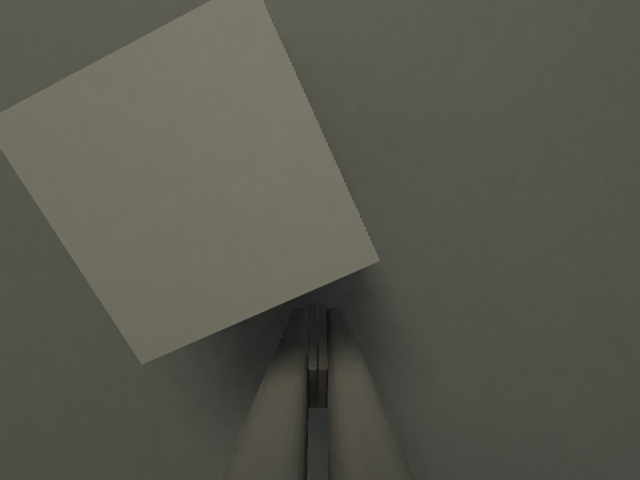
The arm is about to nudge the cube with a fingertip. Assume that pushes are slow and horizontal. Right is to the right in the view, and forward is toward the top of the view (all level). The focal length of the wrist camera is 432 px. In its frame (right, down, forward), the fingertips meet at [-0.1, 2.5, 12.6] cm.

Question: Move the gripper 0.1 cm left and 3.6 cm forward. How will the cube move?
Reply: It slides, and turns counterclockwise by about 20° (seen from above).

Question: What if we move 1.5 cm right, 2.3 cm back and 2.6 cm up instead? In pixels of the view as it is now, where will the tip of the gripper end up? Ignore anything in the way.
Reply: [377, 459]

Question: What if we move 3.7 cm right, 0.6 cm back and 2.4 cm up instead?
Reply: [470, 393]

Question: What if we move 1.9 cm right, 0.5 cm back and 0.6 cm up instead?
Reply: [386, 353]
